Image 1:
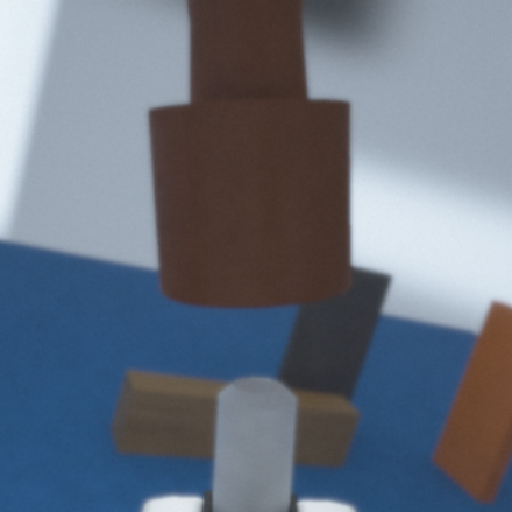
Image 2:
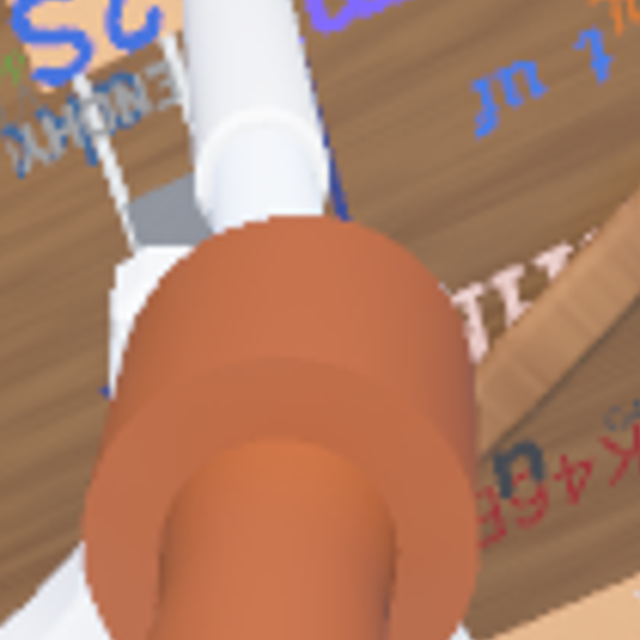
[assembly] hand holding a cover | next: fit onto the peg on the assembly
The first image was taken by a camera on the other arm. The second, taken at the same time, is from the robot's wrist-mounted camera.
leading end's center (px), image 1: (256, 286)
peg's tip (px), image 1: (258, 385)
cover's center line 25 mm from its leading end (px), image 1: (246, 33)
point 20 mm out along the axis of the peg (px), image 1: (271, 183)
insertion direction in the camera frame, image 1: [-0.06, 0.99, 0.13]
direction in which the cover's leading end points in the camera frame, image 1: [0.04, 0.98, 0.19]
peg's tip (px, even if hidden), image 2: (294, 399)
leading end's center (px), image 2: (295, 397)
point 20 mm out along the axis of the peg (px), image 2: (315, 541)
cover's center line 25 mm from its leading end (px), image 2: (270, 625)
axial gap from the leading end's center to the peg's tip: 9.5 mm
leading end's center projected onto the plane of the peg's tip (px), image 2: (286, 336)
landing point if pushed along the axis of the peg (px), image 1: (250, 374)
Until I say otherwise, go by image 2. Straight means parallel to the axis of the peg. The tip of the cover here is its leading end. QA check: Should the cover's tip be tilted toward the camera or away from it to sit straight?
The tip should be tilted 2° away from the camera.
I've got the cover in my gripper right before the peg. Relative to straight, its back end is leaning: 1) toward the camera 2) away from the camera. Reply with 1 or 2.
2
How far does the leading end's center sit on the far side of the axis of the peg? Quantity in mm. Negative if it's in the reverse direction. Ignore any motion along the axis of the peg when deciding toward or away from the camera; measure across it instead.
-3.8
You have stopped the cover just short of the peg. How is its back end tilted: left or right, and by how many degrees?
Left, 6°
